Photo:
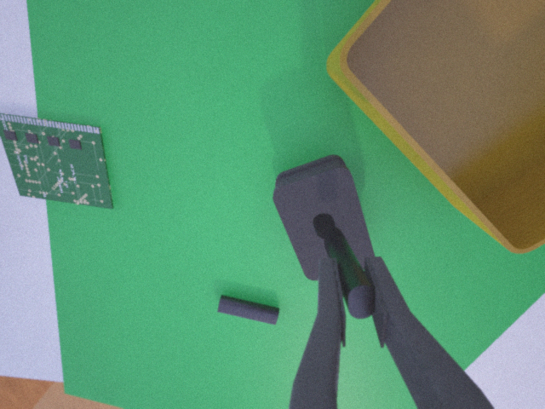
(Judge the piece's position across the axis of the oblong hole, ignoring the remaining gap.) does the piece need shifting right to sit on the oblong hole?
no
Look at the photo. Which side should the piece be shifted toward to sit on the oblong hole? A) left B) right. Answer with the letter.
A
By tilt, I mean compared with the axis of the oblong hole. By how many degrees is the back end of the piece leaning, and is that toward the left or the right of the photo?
6°, toward the right.
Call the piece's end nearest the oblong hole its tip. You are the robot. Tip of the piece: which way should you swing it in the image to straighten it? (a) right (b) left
a
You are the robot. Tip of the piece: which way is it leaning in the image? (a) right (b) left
b
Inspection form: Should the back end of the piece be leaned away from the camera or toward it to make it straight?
The back end should be leaned 4° away from the camera.
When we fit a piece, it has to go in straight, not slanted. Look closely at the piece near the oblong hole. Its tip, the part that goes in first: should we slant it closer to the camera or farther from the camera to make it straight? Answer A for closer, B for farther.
A
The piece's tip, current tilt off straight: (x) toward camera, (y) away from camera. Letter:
y
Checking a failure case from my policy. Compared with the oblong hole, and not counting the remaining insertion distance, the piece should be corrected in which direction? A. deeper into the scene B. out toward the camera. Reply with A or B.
B
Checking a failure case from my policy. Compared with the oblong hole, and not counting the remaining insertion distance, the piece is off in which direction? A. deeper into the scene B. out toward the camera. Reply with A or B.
A
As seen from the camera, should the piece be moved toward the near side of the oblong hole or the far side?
near
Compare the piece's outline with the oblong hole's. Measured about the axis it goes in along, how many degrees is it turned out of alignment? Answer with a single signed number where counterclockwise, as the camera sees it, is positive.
-15 degrees
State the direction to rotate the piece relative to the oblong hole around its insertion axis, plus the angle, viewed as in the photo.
counterclockwise, 15°
